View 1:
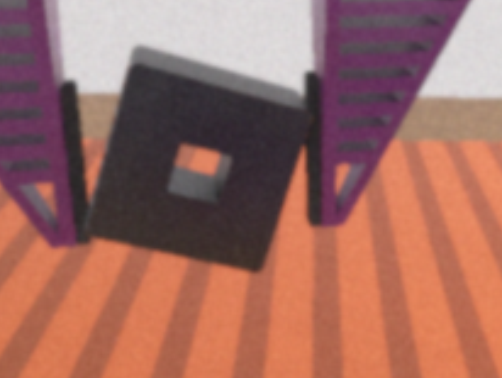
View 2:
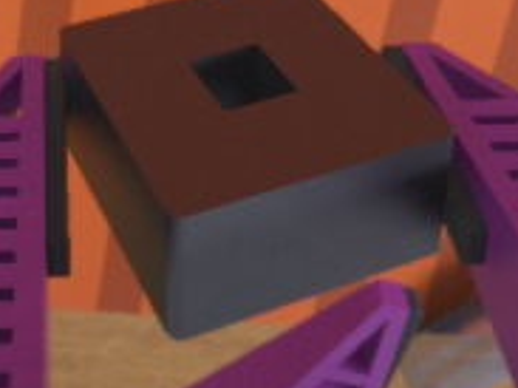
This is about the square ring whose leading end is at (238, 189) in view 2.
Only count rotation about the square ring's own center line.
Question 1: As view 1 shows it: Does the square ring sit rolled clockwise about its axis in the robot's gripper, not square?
yes
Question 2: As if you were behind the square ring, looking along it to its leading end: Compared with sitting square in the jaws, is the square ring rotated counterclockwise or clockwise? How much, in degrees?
19° counterclockwise
